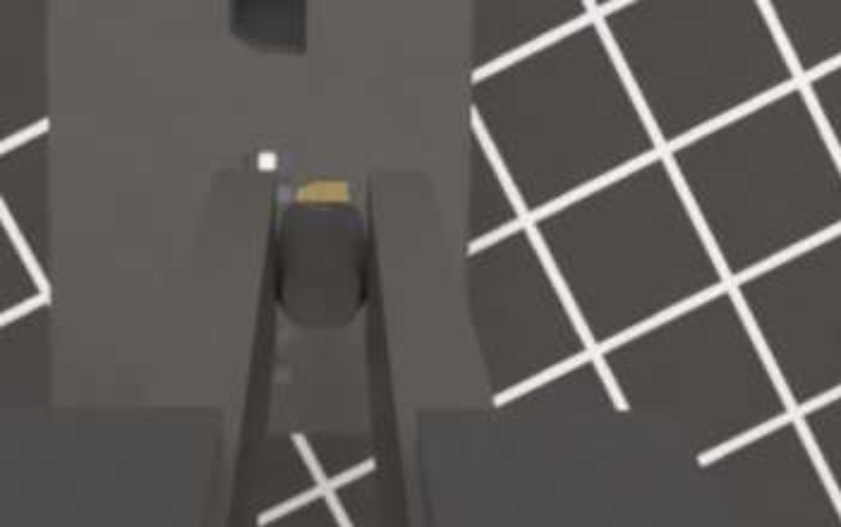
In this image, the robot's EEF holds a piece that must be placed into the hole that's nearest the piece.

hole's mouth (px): (266, 175)
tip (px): (321, 207)
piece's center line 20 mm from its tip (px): (321, 254)
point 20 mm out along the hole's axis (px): (259, 204)
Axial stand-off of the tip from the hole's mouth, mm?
Hard to tell when looking along the axis: probably 0 to 19 mm. A look from the side would settle it.
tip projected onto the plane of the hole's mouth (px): (322, 187)
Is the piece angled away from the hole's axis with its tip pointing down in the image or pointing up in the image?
up
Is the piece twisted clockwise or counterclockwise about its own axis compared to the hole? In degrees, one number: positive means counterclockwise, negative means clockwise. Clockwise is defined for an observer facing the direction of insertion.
0
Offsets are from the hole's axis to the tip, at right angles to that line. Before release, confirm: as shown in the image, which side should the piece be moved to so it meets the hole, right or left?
Left
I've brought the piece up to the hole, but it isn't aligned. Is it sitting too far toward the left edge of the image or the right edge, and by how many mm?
The right edge, 9 mm
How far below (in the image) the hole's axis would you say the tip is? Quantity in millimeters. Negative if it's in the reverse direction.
2
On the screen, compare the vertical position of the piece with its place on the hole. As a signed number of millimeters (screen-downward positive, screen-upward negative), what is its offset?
+2 mm
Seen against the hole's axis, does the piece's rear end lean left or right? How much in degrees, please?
0°
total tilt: 4°
